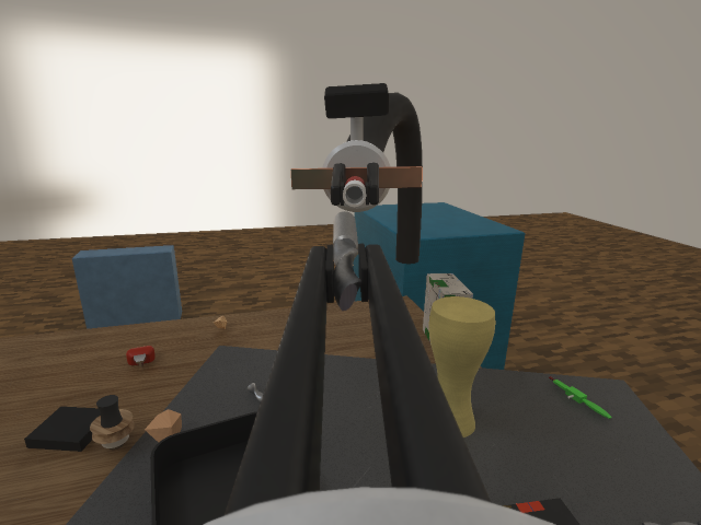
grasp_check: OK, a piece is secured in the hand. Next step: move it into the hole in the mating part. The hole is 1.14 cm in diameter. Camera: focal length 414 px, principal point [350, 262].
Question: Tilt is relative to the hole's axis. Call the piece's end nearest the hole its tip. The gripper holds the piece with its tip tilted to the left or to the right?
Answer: The tip is tilted to the left.
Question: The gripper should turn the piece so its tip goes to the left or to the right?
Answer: So the tip goes to the right.
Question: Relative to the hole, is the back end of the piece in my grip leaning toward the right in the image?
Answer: Yes
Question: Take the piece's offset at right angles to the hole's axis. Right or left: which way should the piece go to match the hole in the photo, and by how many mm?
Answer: Right, 4.1 mm
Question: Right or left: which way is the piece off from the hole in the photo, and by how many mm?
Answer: Left, 4.1 mm
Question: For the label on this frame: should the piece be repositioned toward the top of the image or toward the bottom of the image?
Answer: Top
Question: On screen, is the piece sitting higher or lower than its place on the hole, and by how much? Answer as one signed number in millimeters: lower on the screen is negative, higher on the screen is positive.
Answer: -4.1 mm
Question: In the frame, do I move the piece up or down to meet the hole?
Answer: up
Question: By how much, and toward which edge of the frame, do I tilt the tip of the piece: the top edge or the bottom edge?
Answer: 7° toward the bottom edge
